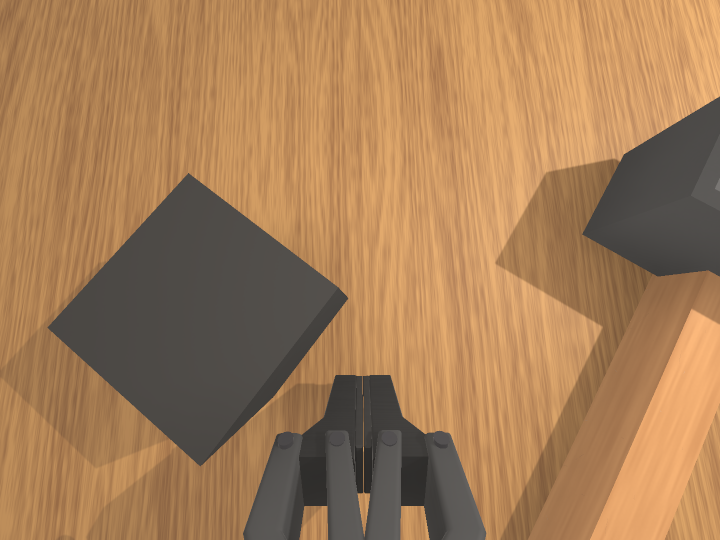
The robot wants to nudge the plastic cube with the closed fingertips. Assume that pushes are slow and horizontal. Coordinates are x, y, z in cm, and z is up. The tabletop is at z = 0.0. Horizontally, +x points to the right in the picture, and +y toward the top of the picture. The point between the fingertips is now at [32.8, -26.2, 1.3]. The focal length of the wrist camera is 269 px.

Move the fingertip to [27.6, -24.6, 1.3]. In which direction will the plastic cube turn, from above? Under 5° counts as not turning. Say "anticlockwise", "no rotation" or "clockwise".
clockwise

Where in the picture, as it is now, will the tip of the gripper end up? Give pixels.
[240, 353]
